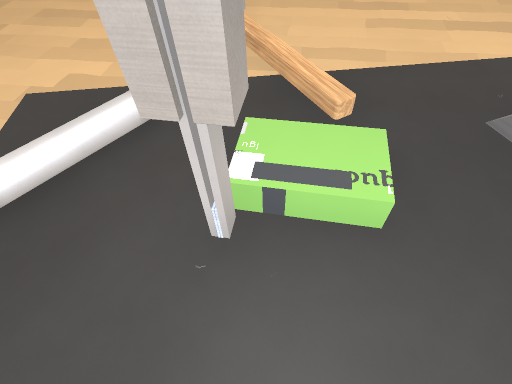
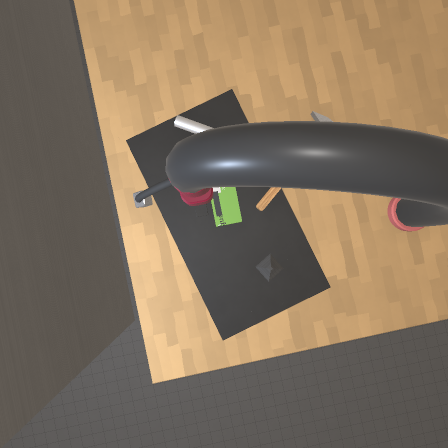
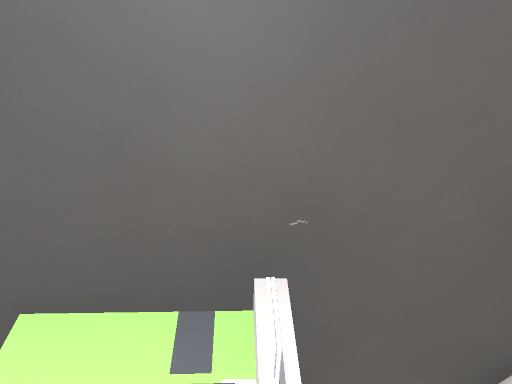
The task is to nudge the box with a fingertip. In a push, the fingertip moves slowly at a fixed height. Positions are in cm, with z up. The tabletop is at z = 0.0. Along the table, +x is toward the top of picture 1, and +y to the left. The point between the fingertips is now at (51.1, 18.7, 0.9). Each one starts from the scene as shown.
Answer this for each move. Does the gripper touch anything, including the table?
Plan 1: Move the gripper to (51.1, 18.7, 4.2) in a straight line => No
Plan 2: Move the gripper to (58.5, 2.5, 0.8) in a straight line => Yes
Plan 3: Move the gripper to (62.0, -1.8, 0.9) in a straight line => Yes
